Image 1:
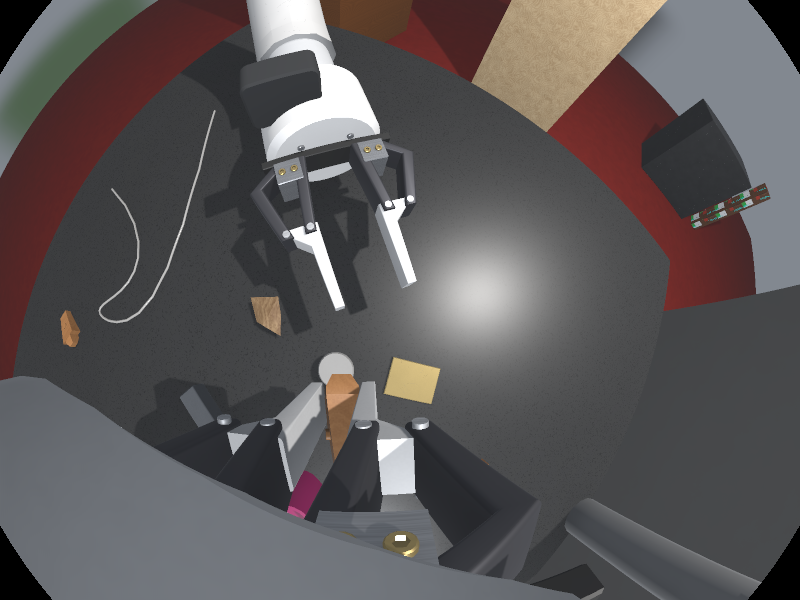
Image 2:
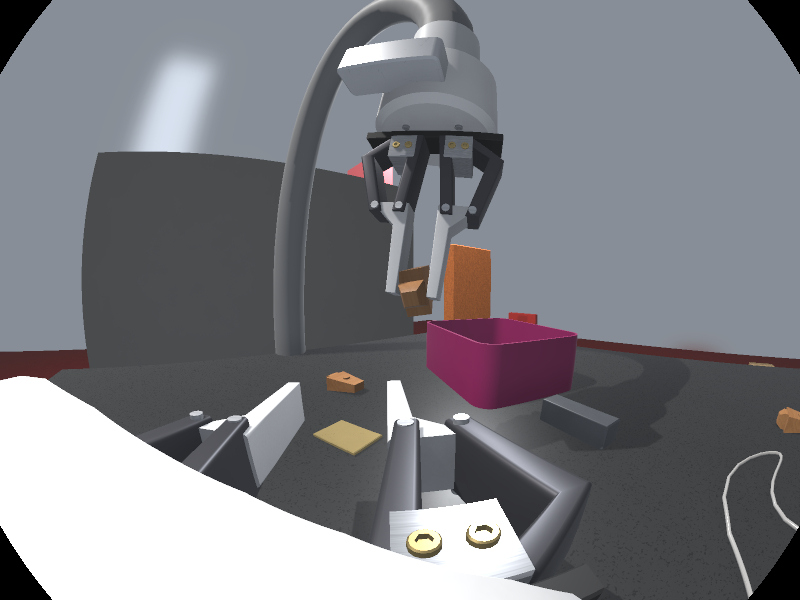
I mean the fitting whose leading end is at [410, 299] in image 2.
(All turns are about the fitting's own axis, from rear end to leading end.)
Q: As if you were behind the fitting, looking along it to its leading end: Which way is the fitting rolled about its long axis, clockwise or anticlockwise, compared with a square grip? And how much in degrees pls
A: Clockwise, 16°
